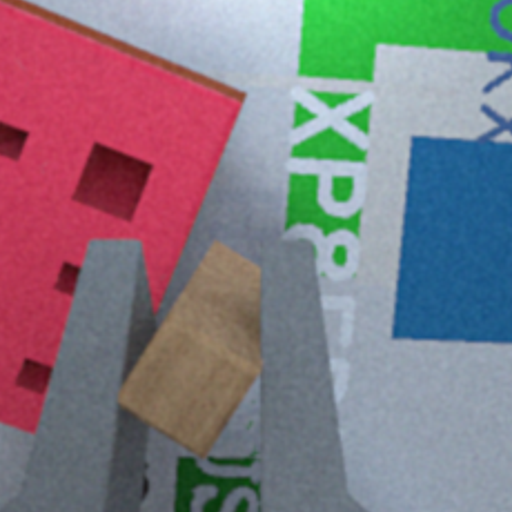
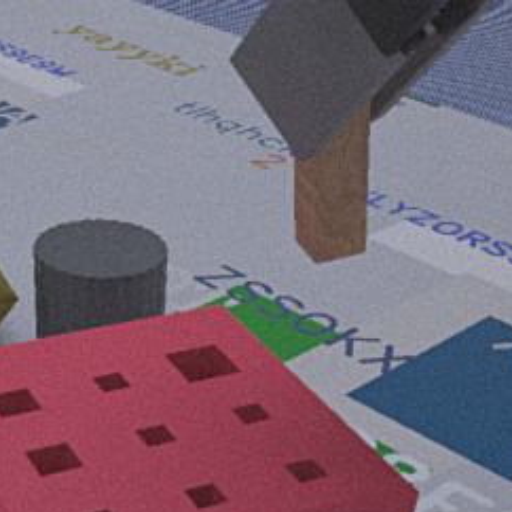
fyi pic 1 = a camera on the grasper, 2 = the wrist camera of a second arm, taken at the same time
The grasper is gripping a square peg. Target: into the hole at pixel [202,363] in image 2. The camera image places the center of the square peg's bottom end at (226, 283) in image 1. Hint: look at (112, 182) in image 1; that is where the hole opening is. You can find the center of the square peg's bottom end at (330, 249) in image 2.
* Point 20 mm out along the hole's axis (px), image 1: (101, 198)
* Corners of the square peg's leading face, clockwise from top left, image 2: (299, 244), (342, 234), (360, 253), (317, 264)
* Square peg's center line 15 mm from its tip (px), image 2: (330, 181)
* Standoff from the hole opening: 2.5 cm
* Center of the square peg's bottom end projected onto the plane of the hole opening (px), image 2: (314, 352)
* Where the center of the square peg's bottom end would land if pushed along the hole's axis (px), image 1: (220, 250)

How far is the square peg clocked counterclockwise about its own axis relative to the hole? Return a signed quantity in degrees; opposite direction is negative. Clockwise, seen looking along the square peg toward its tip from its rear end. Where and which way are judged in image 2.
-9

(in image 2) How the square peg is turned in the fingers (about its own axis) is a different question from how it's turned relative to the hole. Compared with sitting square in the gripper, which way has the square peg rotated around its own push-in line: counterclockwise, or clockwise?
It has rotated clockwise, by 32 degrees.

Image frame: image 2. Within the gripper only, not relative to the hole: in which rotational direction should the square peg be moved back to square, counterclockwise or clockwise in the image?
Counterclockwise

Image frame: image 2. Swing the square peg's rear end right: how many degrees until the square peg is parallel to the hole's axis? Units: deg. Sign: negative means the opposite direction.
8

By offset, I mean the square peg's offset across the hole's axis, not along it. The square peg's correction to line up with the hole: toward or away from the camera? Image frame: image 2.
Toward

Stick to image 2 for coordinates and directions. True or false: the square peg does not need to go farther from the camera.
True

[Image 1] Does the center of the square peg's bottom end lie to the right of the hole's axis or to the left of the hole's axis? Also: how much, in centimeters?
2.3 cm right

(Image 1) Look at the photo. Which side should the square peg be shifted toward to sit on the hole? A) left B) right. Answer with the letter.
A
